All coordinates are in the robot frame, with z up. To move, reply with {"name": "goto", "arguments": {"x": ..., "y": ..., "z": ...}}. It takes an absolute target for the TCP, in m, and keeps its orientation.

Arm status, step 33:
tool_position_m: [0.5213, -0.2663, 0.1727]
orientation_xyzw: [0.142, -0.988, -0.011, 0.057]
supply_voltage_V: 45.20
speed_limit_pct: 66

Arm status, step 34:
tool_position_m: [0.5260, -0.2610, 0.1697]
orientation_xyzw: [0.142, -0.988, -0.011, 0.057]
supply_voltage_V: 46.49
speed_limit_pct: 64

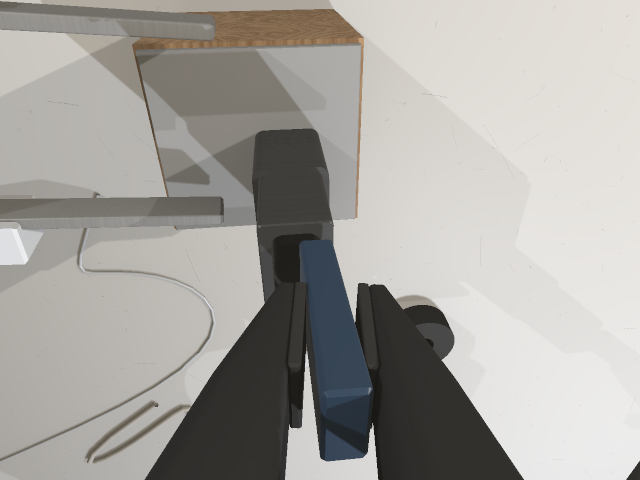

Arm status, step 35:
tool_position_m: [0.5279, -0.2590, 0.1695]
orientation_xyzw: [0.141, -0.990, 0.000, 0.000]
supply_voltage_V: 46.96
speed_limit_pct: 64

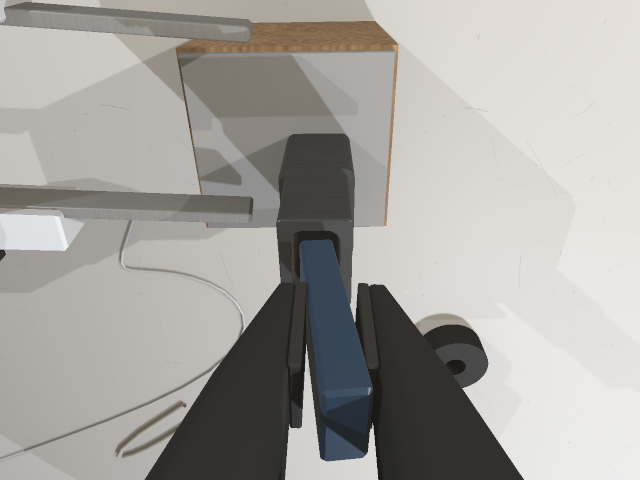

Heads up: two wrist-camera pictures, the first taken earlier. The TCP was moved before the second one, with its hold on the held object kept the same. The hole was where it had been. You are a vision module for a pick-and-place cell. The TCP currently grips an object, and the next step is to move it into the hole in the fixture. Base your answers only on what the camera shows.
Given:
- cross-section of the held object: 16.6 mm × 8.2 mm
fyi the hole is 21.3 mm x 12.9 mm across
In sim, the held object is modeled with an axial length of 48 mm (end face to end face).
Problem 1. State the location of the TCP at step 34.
[0.5260, -0.2610, 0.1697]

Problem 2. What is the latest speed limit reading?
64%

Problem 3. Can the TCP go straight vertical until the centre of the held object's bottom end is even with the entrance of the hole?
{"name": "goto", "arguments": {"x": 0.5279, "y": -0.2590, "z": 0.1665}}
